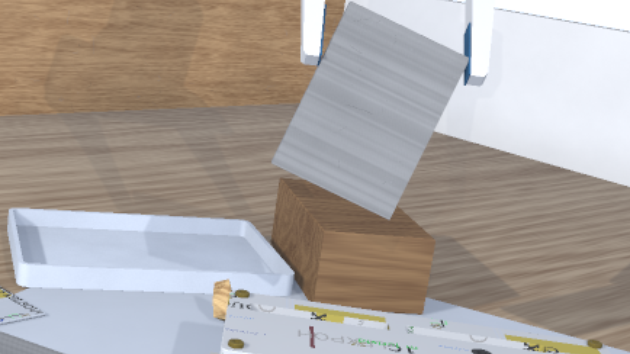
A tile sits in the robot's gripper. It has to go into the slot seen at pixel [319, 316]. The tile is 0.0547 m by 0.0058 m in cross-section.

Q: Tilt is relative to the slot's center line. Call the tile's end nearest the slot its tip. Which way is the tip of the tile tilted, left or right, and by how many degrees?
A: Left, 17 degrees

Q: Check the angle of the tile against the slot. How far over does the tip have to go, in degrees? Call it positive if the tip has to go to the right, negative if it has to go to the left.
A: +17°

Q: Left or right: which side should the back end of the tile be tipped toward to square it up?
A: Left

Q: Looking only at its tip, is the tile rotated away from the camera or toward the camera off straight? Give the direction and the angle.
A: Toward the camera, 12°

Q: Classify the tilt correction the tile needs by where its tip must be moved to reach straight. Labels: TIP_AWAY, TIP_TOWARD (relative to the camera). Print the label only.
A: TIP_AWAY

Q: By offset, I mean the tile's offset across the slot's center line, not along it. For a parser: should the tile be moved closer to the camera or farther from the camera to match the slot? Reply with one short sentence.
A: It should be moved closer to the camera.

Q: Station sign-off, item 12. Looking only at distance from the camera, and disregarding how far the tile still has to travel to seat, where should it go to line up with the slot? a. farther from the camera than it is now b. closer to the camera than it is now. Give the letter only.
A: b

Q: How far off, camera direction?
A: 22.2 mm too far from the camera.

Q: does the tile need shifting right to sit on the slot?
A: yes

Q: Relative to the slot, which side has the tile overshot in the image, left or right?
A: Left
